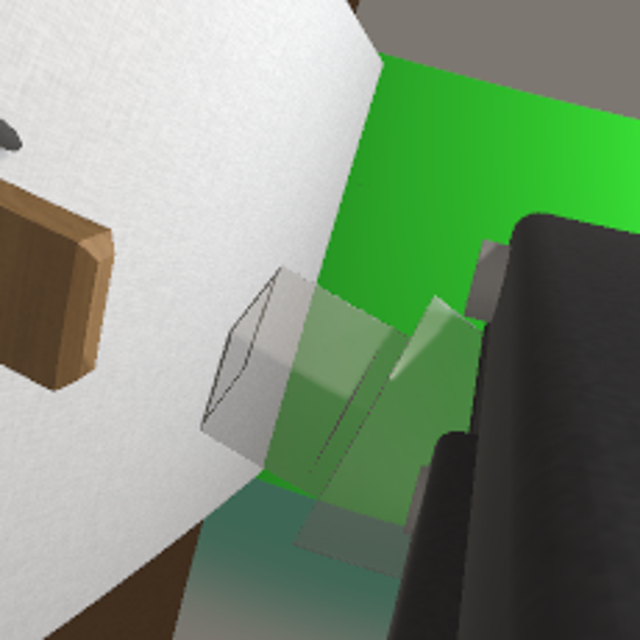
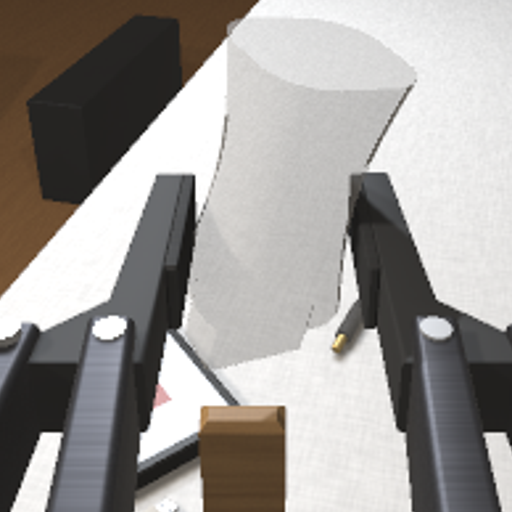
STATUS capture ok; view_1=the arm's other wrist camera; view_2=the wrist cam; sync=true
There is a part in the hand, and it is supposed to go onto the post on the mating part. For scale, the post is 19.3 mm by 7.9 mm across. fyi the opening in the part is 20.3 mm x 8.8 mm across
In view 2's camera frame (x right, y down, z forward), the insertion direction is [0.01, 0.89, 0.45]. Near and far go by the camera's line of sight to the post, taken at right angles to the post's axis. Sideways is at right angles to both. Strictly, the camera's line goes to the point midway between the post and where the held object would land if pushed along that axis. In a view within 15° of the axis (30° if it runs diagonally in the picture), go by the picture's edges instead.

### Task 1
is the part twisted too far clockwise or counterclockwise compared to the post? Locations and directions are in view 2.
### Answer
counterclockwise

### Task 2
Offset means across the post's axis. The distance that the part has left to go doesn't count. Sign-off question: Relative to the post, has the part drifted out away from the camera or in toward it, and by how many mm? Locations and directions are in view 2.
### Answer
Out away from the camera, 6 mm

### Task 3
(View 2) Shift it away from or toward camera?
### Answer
Toward

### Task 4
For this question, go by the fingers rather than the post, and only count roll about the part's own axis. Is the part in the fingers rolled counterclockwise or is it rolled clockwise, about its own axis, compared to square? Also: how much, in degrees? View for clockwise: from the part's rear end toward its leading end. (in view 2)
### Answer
28.8° counterclockwise

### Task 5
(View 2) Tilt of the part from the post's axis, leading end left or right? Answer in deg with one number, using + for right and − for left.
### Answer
-12.8
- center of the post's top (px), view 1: (96, 317)
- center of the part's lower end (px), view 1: (237, 351)
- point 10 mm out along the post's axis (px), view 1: (174, 351)
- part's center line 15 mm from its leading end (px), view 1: (352, 417)
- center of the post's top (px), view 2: (242, 413)
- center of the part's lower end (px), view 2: (242, 340)
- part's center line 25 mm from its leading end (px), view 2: (267, 251)
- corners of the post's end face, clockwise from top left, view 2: (208, 406), (277, 406), (277, 420), (207, 420)
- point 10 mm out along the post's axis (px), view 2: (241, 380)
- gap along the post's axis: 15 mm
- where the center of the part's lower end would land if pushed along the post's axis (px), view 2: (244, 391)
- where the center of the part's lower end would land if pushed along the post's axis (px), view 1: (121, 304)
